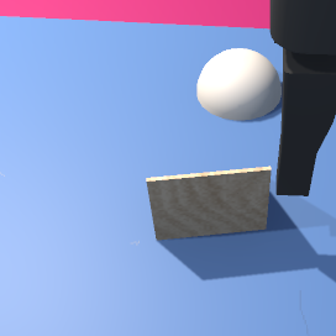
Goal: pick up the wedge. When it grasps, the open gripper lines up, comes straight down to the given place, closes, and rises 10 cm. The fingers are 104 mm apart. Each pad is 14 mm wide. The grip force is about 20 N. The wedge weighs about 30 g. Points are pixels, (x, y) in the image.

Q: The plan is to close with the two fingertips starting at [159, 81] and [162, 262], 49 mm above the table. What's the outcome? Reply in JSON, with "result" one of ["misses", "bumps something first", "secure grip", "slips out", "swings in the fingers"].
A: {"result": "misses"}
